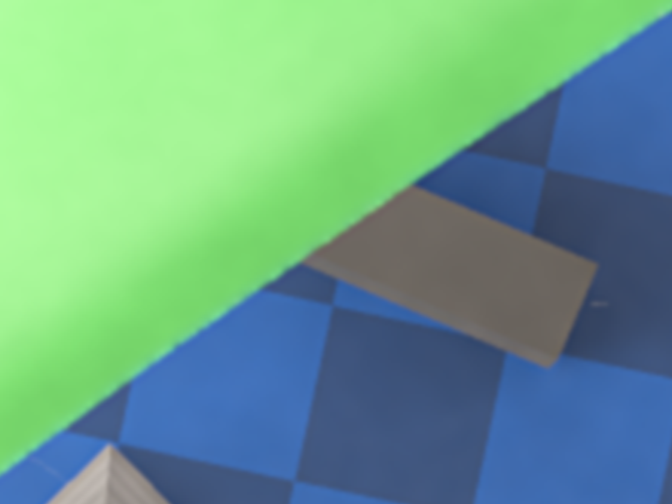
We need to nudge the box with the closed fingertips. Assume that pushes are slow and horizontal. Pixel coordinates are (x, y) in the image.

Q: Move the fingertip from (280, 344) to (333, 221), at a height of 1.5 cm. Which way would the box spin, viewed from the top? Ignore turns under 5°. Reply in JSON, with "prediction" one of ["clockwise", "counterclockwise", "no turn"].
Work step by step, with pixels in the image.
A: In the image, it goes mostly up.
The center of mass is at (442, 261).
The push's line passes left of the center of mass.
Pushing up, left of the center of mass, turns it clockwise.
Answer: {"prediction": "clockwise"}
